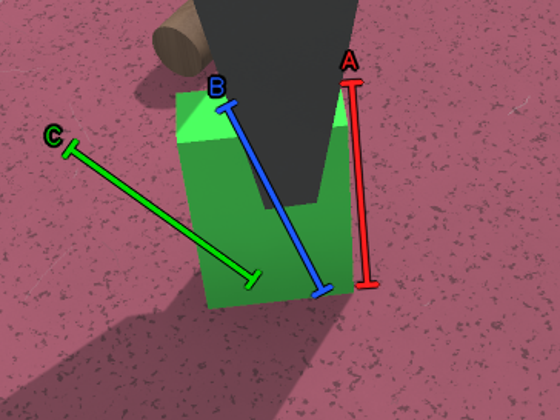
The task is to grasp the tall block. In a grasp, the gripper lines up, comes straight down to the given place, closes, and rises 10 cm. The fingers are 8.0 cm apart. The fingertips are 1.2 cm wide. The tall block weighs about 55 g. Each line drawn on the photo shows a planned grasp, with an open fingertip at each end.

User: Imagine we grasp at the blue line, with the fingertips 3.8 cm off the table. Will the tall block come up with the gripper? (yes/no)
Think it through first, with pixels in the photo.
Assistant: Open fingertips: (226, 106) and (322, 291)
Way in: clear.
The fingers overlap it by 3.1 cm from their tips.
Width at the pads: 2.3 cm
Once gripped, the pads press on it head-on.
Weight: about 55 g
Center of mass: (270, 199), 0.0 cm horizontally from the middle of where it's gripped
The pads can hold that.
Answer: yes
